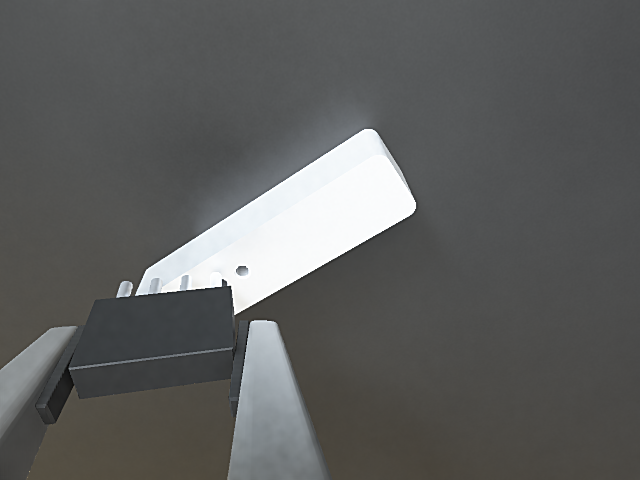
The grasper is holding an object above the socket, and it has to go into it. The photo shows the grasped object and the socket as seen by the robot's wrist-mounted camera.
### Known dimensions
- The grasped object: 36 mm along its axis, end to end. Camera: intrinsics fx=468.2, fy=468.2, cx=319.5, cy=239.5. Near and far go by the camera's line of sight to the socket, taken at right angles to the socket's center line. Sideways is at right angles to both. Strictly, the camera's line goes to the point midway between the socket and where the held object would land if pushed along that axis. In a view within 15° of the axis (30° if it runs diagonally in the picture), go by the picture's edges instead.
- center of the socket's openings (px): (210,291)
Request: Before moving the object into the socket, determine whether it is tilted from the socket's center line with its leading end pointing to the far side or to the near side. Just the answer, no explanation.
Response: far side
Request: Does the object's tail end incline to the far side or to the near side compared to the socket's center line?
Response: near side
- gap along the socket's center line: 2.9 mm
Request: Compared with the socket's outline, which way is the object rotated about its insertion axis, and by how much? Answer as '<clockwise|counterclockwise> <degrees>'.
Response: clockwise 34
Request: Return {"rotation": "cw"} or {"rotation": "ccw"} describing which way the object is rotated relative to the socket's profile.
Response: {"rotation": "cw"}
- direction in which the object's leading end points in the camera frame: [-0.18, -0.48, 0.86]
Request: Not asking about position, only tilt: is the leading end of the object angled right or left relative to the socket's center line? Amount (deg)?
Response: left, 6 degrees
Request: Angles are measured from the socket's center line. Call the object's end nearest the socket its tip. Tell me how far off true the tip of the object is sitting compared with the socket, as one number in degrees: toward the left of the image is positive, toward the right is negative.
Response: 6°
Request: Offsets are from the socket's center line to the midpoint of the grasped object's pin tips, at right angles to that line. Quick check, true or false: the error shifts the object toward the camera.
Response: True
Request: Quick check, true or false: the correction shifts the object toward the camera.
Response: False
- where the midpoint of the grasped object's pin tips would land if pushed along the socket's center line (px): (174,274)
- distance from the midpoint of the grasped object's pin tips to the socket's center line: 11.3 mm
